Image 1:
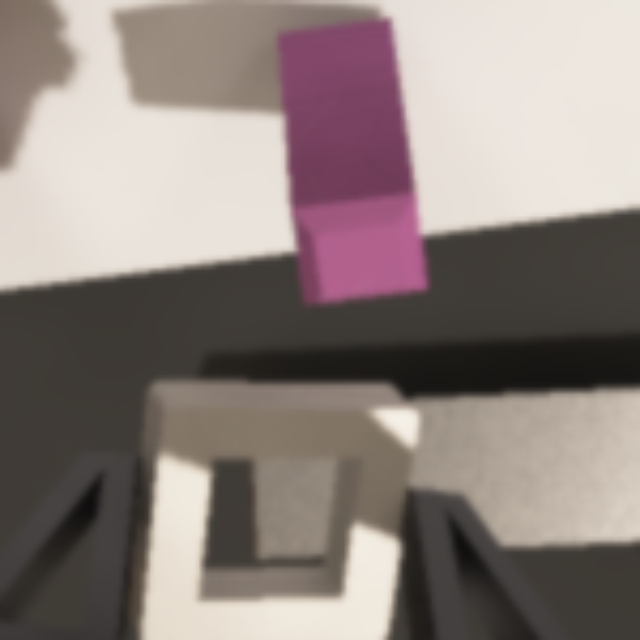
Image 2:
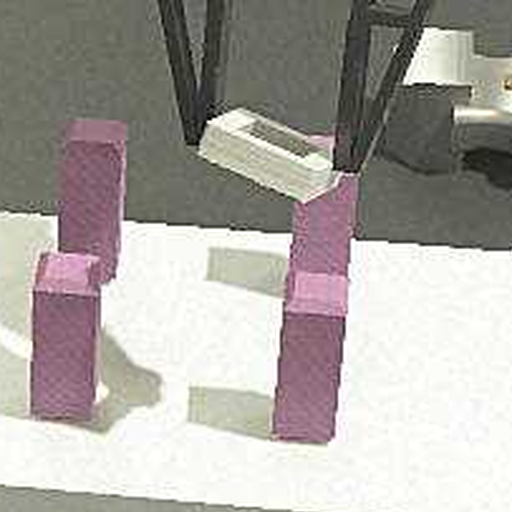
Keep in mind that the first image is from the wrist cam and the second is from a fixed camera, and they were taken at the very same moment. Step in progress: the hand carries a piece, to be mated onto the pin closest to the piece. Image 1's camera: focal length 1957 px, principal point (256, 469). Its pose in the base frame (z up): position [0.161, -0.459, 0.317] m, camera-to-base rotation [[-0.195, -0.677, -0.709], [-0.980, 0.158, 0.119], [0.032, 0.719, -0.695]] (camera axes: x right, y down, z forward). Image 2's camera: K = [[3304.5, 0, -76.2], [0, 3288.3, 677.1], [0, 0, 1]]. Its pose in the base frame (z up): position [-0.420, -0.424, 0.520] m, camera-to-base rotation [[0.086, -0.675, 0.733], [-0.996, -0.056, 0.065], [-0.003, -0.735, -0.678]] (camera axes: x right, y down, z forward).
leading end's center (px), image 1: (260, 500)
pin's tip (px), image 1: (360, 262)
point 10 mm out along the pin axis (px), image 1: (368, 338)
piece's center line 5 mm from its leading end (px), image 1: (276, 526)
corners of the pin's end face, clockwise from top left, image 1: (313, 235), (399, 224), (407, 289), (323, 300)
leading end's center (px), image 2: (266, 171)
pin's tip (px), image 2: (317, 286)
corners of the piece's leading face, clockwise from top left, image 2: (193, 154), (229, 139), (337, 186), (305, 204)
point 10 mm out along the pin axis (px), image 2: (321, 238)
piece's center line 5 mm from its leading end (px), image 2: (277, 143)
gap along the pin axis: 24.6 mm
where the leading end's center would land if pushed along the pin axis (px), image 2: (256, 290)
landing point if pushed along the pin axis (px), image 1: (251, 300)
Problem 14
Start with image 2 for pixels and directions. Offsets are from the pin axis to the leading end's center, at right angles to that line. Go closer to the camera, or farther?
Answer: Farther.
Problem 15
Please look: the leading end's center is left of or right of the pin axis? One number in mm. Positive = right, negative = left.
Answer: -10.3
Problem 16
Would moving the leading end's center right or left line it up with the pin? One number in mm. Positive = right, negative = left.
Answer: 10.3
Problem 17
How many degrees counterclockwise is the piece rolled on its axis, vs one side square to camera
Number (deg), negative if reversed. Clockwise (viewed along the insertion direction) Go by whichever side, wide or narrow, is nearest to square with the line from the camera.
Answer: -12.0
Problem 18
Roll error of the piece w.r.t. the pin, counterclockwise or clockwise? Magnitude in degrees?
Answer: 17.7° clockwise
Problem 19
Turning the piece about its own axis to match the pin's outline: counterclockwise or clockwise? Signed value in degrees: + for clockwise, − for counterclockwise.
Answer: -17.7
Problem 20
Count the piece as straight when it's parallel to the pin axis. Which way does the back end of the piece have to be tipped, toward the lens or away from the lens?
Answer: Toward the lens
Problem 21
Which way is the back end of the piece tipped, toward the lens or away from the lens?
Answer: Away from the lens
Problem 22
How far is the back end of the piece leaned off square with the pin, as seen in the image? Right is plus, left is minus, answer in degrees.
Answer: 16.4°
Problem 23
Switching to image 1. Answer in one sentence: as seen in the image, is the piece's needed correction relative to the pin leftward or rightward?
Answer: Its needed correction is rightward.
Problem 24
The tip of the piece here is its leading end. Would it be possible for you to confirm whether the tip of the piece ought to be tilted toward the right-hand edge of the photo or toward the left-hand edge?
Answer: It ought to be tilted toward the right-hand edge.
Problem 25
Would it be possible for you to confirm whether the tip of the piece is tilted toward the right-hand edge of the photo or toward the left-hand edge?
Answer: It is tilted toward the left-hand edge.
